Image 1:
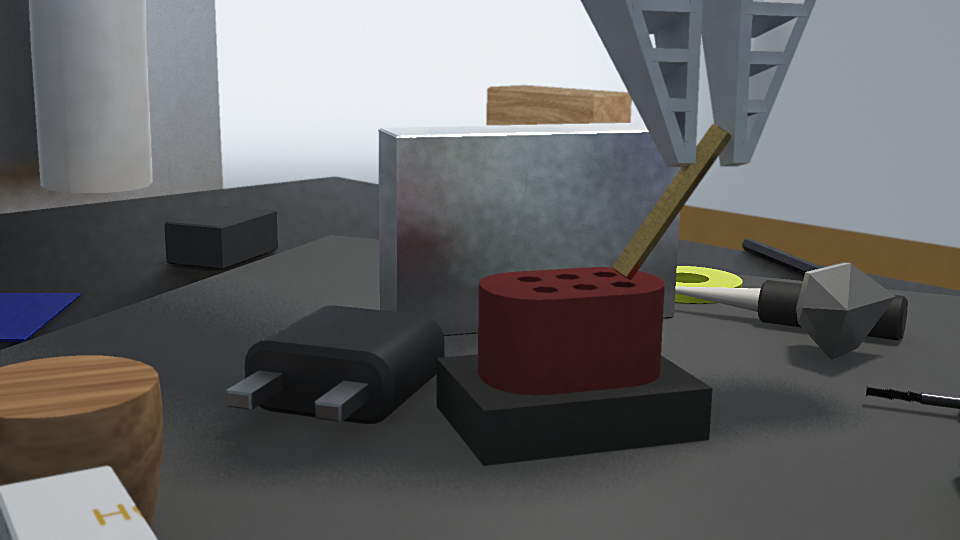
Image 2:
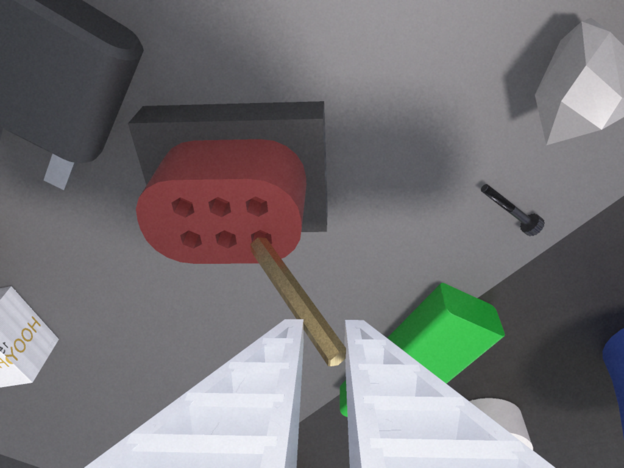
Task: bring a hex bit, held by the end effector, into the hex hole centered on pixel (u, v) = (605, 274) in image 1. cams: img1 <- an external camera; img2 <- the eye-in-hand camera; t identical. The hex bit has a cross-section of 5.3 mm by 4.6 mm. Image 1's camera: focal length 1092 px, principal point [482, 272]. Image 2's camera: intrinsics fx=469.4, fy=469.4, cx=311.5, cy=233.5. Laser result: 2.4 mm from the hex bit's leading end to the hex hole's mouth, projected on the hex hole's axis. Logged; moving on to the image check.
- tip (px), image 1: [621, 274]
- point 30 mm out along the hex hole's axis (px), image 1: [610, 148]
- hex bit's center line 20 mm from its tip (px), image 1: [672, 201]
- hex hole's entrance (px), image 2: [256, 206]
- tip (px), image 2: [258, 244]
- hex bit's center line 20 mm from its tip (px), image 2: [294, 296]
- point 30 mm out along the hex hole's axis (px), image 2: [235, 289]
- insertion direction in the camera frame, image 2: [0.05, -0.60, 0.80]
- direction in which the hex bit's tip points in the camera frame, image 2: [-0.50, -0.60, 0.63]
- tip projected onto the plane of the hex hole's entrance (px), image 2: [259, 238]
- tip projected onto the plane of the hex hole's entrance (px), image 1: [620, 284]

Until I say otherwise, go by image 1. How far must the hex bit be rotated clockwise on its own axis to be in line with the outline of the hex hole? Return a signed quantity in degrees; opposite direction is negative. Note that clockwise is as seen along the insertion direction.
-2

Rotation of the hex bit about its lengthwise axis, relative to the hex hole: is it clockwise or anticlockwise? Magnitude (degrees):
2 degrees clockwise

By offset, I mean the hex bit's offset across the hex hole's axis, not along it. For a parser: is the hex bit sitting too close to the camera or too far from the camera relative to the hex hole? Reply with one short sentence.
It is too close to the camera.

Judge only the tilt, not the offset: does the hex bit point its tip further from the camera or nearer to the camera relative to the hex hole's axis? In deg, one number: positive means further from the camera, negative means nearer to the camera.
-8

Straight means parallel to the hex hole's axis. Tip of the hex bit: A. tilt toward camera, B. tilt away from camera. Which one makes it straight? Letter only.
B

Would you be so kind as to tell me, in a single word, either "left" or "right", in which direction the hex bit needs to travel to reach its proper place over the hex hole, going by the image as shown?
left
